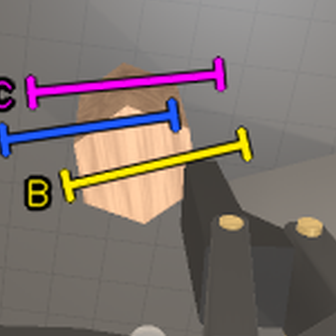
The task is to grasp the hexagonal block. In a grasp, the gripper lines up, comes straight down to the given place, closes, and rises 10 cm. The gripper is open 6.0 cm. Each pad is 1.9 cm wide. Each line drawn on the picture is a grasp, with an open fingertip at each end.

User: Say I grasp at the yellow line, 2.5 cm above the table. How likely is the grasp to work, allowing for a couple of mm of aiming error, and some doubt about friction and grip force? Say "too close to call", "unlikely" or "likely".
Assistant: likely
